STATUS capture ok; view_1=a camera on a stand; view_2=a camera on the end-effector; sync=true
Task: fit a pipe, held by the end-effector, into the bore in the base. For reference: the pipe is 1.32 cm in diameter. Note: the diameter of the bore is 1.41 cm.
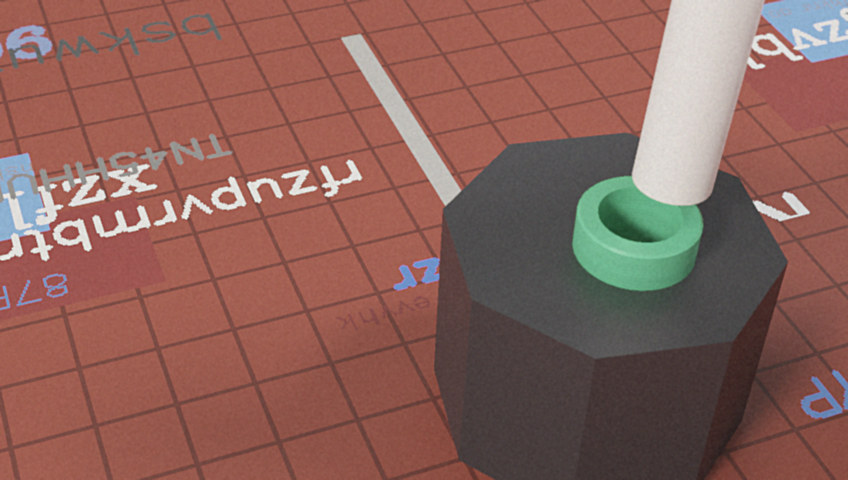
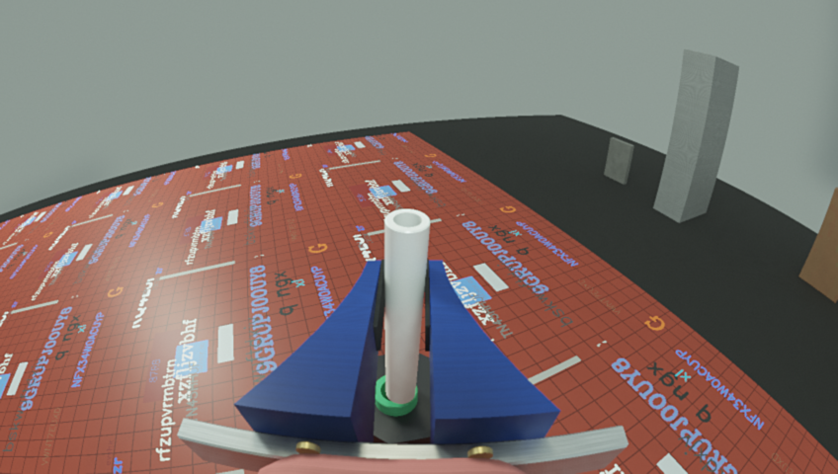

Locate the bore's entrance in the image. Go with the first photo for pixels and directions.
(640, 214)

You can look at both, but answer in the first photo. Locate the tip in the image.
(672, 180)

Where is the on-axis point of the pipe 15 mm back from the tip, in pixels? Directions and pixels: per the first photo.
(691, 103)

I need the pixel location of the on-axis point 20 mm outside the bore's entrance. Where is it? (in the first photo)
(658, 116)

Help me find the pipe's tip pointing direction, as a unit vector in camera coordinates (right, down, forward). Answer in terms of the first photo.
[-0.09, 0.78, 0.62]

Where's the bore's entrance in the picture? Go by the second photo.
(395, 389)

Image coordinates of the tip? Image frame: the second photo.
(400, 391)

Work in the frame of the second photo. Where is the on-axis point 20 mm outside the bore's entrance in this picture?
(393, 362)

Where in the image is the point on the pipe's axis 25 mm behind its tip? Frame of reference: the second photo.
(401, 358)

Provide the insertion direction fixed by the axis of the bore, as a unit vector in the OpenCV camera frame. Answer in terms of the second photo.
[0.00, 0.86, 0.50]

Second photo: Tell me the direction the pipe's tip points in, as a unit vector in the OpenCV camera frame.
[-0.06, 0.83, 0.55]

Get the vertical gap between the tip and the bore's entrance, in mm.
5.1

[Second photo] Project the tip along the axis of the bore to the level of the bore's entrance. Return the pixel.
(401, 397)

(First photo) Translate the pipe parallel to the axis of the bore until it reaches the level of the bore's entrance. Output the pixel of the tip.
(667, 204)

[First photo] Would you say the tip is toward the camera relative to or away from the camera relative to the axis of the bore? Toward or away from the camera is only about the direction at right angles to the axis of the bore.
Away

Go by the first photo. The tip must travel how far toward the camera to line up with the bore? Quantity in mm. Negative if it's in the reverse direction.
3.9

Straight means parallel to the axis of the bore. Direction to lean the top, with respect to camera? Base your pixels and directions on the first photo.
Toward the camera.
